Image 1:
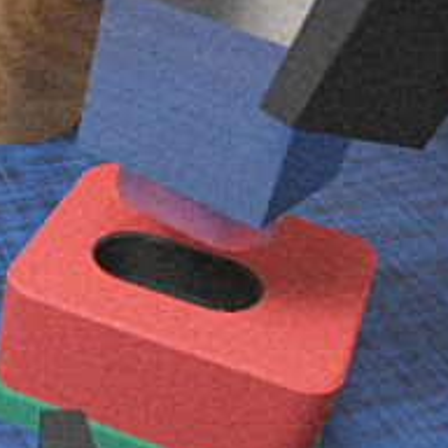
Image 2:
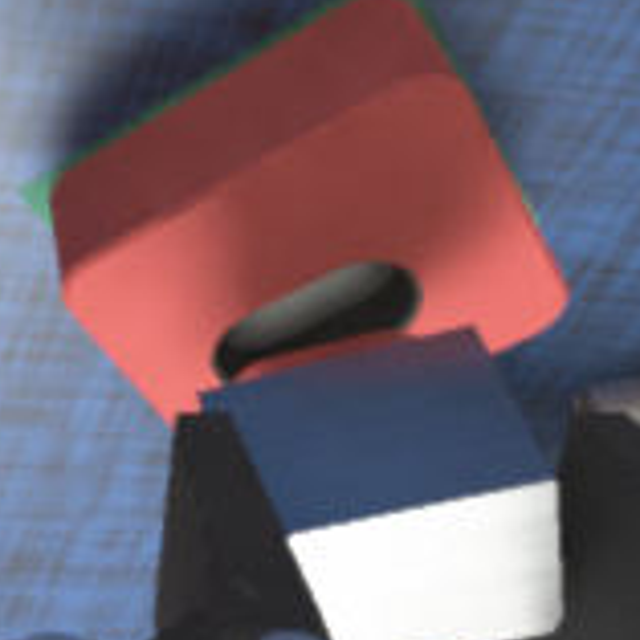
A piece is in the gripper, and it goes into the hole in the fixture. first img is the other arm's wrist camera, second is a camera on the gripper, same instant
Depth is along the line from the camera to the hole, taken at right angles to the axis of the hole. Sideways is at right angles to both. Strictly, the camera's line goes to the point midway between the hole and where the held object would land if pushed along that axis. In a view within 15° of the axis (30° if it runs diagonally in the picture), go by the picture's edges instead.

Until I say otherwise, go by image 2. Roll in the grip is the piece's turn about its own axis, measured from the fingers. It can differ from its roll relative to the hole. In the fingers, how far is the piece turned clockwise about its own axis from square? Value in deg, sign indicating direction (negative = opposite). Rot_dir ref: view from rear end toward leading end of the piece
-20

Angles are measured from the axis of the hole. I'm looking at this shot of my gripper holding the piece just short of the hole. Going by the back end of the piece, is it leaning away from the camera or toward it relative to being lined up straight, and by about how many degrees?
Toward the camera, 3°

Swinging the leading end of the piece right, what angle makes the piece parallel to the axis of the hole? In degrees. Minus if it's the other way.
-1

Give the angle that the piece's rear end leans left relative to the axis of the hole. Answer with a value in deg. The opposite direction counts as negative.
1

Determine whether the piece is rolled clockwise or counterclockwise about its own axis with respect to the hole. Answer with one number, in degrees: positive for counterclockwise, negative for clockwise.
-17

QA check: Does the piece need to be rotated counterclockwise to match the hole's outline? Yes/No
Yes
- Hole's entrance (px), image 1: (176, 269)
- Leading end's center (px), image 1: (191, 212)
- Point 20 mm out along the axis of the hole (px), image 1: (213, 141)
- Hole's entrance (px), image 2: (314, 331)
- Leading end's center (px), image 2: (329, 383)
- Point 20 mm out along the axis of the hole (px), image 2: (362, 461)
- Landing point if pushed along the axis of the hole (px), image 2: (309, 329)
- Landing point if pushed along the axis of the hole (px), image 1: (175, 266)
